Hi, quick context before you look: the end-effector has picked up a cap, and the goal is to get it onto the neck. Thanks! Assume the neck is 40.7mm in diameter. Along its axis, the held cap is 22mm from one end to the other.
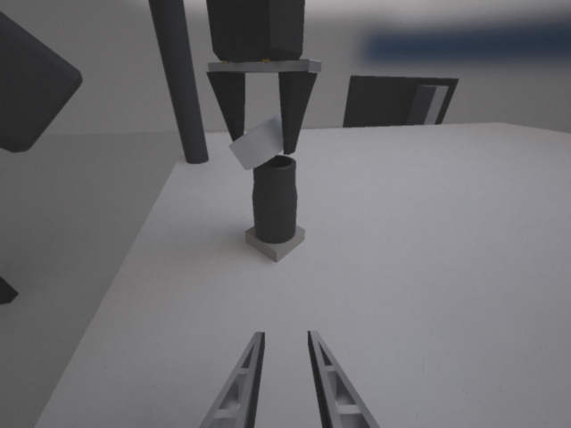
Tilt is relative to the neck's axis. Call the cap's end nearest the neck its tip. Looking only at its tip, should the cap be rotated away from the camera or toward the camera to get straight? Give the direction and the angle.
Away from the camera, 5°

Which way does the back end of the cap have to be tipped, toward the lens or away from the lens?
Toward the lens

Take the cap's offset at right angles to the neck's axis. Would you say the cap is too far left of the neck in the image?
Yes

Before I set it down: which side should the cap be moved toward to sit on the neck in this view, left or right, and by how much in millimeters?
Right, 5.7 millimeters

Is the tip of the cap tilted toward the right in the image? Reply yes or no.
yes

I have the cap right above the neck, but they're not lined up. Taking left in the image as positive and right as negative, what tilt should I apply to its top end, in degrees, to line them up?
-31°

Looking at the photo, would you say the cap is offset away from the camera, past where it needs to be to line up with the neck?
No

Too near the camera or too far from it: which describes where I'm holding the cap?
Too near the camera.

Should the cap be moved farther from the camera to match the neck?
Yes
